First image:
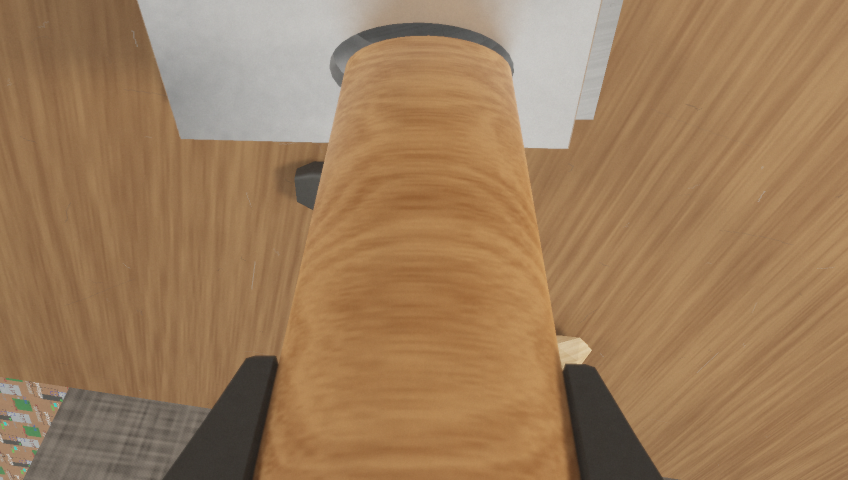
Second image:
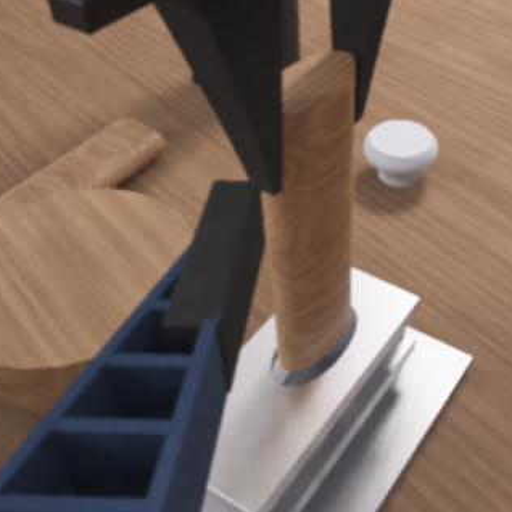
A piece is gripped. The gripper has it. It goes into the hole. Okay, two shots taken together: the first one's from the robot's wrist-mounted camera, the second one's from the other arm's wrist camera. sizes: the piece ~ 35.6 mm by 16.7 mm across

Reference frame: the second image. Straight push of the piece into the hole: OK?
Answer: No. Move the piece 2 mm toward the viewer. Then slide it straight in.
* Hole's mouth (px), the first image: [421, 70]
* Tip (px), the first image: [428, 72]
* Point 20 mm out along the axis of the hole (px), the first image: [419, 120]
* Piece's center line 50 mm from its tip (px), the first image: [424, 233]
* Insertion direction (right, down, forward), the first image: [0.02, -0.70, 0.72]
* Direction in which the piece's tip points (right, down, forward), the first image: [0.02, -0.70, 0.71]
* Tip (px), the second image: [315, 332]
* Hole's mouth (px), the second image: [315, 341]
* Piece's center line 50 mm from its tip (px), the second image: [312, 221]
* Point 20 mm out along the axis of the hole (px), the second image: [314, 300]
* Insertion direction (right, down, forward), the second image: [-0.04, 0.79, 0.62]
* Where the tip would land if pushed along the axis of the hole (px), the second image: [316, 337]
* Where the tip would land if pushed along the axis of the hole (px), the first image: [428, 66]
